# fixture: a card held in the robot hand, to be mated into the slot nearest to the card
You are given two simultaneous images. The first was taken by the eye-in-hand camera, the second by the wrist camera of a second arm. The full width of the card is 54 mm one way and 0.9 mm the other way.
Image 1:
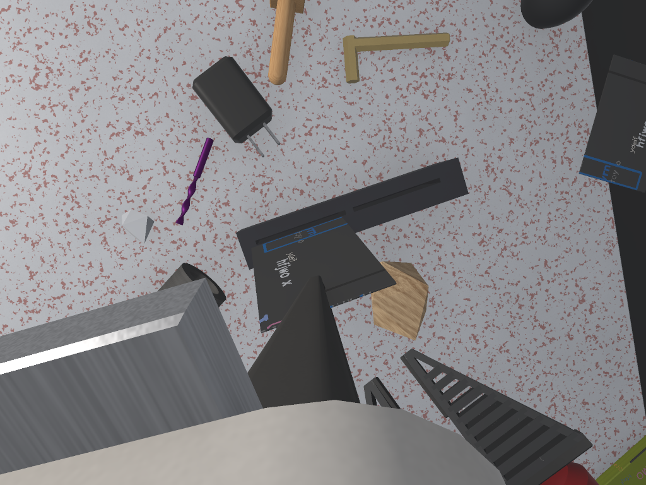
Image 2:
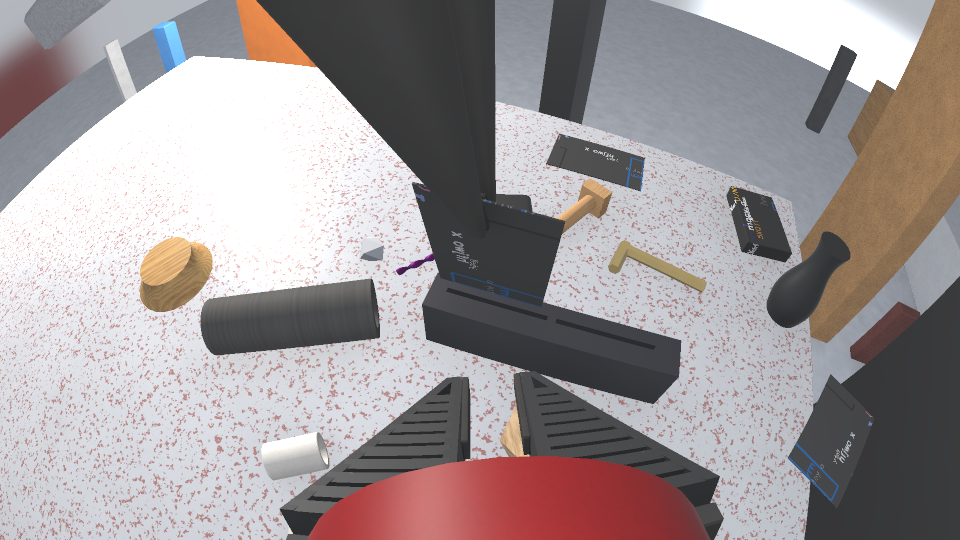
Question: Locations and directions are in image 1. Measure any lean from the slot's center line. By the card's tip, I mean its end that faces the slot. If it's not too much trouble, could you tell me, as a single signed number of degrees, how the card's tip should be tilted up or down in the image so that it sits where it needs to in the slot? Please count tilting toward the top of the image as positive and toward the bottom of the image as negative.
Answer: -15°
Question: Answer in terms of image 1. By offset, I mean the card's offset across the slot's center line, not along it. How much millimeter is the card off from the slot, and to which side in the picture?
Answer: 2.9 mm to the left
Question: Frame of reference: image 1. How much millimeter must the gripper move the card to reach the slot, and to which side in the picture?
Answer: 2.9 mm to the right
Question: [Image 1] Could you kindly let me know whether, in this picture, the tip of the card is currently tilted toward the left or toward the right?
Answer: The tip is tilted toward the left.
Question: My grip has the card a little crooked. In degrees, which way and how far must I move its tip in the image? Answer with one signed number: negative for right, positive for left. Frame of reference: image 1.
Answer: -6°
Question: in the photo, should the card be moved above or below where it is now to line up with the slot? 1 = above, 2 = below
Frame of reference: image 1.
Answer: 1
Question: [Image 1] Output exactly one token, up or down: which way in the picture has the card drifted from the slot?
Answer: down
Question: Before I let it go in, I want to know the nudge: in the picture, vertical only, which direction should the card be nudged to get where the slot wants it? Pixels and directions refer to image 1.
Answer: Up
